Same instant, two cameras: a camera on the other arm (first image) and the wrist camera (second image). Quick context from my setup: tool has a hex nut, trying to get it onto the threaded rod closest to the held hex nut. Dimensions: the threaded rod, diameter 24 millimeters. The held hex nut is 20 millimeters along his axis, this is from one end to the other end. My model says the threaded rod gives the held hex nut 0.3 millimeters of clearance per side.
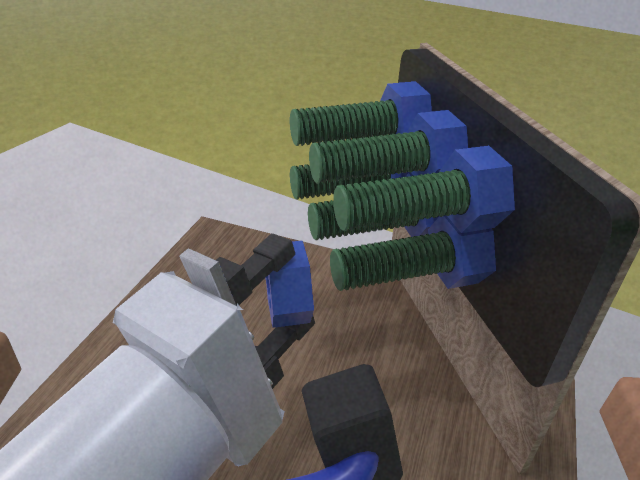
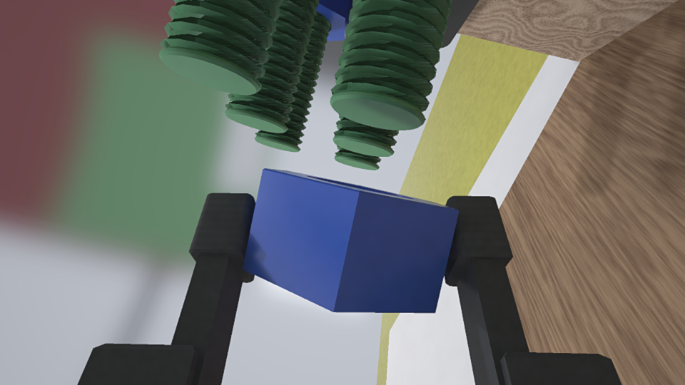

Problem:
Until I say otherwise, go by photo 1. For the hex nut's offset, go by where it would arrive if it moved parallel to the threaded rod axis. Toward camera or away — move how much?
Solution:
3.8 mm away from the camera.
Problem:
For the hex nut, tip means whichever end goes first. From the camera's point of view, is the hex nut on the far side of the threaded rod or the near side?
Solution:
The near side
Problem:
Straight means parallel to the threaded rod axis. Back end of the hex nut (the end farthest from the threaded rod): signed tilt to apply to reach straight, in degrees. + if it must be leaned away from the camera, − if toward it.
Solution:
-5.0°
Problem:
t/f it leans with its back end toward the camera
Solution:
false
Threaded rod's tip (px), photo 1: (335, 270)
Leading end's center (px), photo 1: (306, 281)
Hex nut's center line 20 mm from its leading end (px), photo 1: (269, 286)
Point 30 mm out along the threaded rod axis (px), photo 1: (282, 279)
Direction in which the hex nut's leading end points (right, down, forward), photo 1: [0.98, -0.11, 0.16]
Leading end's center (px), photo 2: (360, 187)
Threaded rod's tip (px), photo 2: (375, 115)
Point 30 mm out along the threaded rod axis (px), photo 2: (347, 238)
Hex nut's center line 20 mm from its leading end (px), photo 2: (341, 273)
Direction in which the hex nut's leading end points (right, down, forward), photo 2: [0.21, -0.98, -0.05]
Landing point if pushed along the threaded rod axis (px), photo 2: (378, 109)
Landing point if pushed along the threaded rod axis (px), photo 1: (338, 276)
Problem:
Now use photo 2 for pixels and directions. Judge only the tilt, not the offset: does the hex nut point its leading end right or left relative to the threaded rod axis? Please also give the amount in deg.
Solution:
Left, 0.9 degrees
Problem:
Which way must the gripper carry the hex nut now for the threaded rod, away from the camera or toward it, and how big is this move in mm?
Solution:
Away from the camera, 5.2 mm.
